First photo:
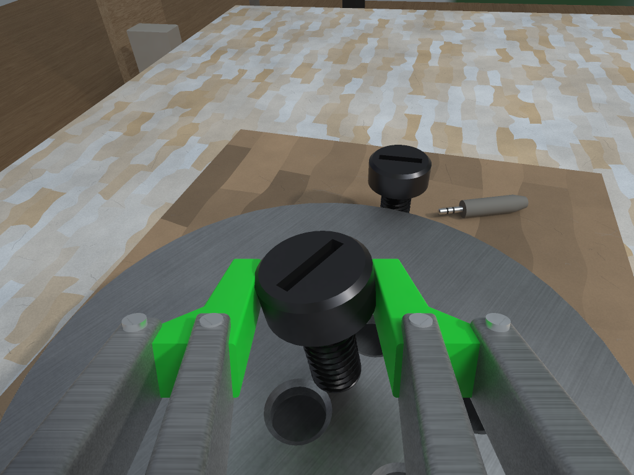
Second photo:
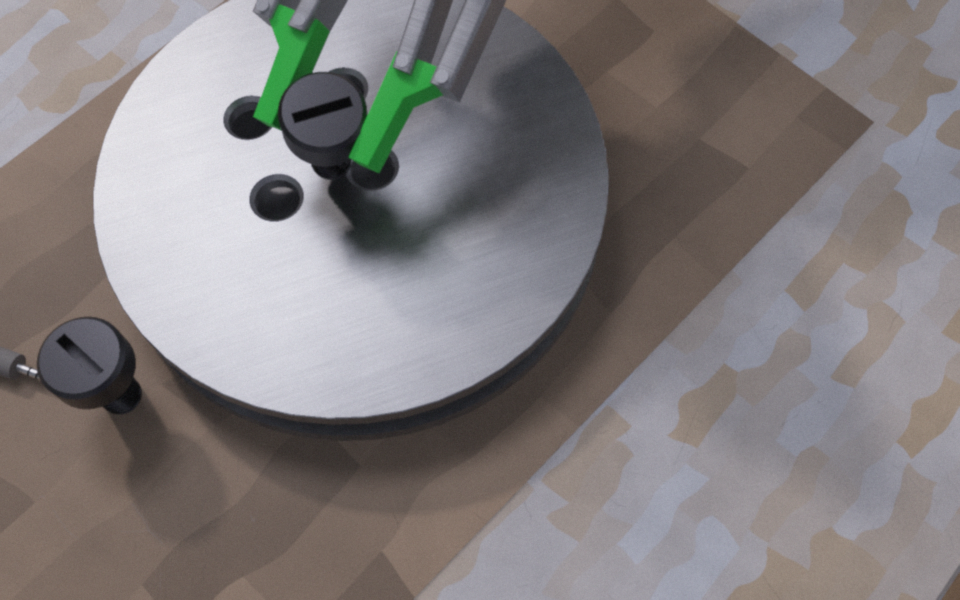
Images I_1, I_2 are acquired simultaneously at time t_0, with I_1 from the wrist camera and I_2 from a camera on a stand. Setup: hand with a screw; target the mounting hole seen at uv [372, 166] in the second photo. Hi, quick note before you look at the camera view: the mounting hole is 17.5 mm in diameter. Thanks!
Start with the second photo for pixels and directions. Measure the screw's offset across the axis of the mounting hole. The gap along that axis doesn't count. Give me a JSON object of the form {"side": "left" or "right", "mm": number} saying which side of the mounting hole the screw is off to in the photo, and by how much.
{"side": "left", "mm": 15}
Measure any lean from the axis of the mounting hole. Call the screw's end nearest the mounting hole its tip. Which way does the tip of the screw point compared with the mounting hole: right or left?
Left
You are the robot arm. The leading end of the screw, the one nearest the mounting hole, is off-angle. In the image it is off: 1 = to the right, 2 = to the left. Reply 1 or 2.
2
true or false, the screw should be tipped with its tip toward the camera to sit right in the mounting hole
true
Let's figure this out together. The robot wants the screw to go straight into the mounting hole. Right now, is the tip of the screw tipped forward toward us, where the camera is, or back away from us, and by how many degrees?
Back away from us, 8.8 degrees.
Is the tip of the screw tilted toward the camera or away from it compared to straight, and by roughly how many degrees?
Away from the camera, 8.8°
